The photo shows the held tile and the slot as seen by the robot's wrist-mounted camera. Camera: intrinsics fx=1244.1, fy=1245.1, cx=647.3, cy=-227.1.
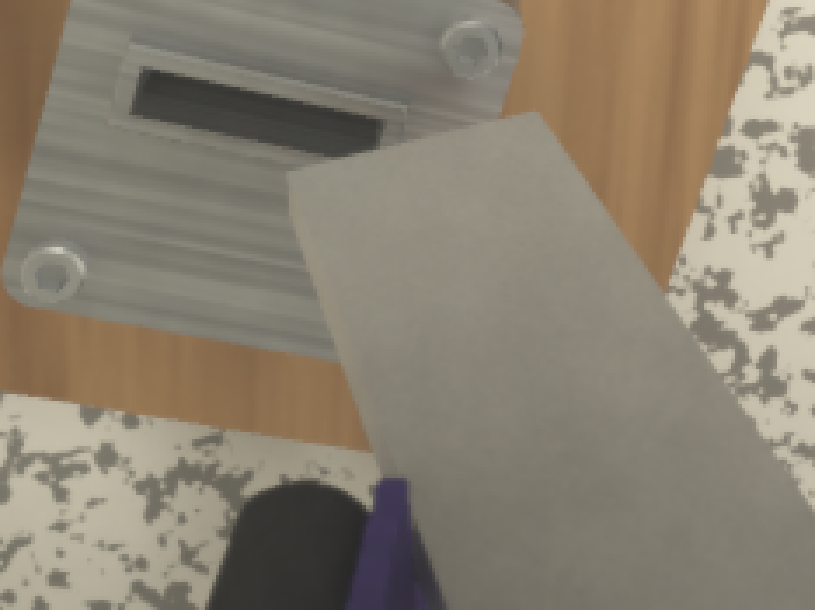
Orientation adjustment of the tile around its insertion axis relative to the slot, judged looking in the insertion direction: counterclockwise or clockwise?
clockwise
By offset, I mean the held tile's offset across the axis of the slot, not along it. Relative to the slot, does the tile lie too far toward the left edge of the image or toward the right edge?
It lies too far toward the right edge.
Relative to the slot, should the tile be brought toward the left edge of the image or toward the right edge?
It should be brought toward the left edge.
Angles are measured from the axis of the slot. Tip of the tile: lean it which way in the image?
Right
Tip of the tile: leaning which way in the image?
Left
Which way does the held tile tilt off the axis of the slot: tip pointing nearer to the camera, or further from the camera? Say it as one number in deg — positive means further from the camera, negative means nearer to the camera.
-4.4
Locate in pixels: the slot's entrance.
[259, 117]
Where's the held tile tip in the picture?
[417, 160]
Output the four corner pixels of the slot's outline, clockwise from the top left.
[141, 66], [386, 120], [372, 166], [128, 114]
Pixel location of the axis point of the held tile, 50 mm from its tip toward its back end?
[642, 593]
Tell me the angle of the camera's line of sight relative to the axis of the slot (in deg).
28.3 degrees
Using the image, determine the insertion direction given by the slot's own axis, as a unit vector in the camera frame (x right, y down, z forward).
[-0.15, -0.21, 0.97]
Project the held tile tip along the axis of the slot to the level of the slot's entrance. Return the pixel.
[420, 110]
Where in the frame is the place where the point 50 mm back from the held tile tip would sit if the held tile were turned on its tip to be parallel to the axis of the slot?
[393, 572]
